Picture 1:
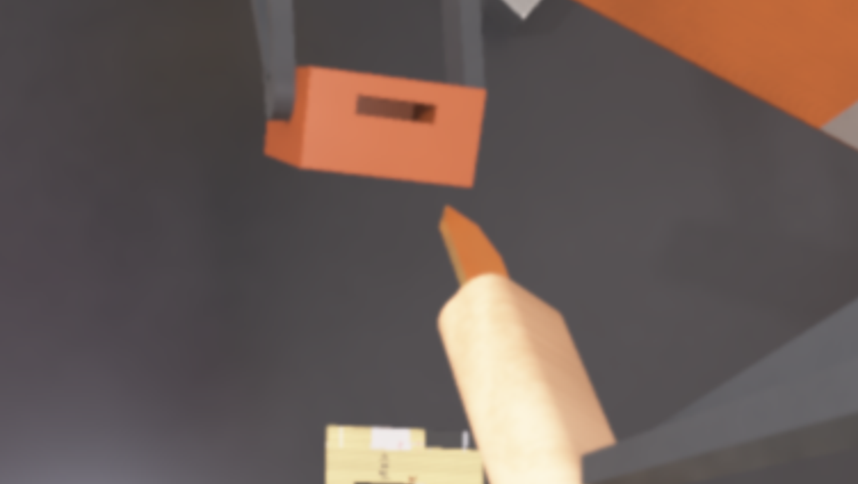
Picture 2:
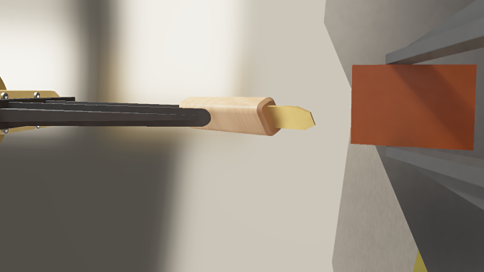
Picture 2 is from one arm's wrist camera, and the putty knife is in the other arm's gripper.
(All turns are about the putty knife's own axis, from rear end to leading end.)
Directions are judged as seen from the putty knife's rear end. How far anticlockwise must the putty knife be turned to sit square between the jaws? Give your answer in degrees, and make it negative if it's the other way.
27
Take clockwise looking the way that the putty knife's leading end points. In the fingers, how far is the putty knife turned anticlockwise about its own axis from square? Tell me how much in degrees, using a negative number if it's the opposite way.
-27
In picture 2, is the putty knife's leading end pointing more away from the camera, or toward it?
Toward
